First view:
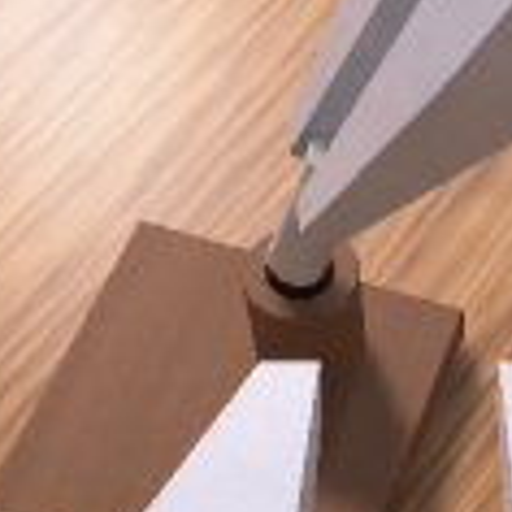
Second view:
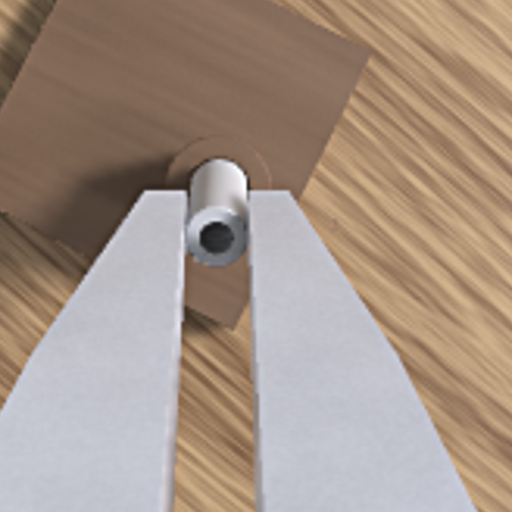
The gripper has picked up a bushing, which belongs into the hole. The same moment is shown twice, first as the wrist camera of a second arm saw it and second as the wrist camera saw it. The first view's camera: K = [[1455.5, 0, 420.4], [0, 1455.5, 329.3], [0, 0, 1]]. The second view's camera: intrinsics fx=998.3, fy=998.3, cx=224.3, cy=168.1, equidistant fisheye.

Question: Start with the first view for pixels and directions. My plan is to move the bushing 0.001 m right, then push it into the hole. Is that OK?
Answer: Not yet. Tilt the bushing's tail end 19.6 degrees left, pivoting on its tip. Then make that move, and slide it straight in.
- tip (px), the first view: (295, 260)
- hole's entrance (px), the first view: (300, 271)
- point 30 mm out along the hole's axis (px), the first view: (287, 176)
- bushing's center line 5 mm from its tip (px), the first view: (302, 246)
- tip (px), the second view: (219, 186)
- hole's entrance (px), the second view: (217, 189)
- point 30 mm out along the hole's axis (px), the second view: (215, 184)
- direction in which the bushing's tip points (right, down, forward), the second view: [0.01, -0.28, 0.96]
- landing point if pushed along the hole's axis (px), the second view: (219, 186)
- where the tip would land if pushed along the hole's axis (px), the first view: (297, 269)
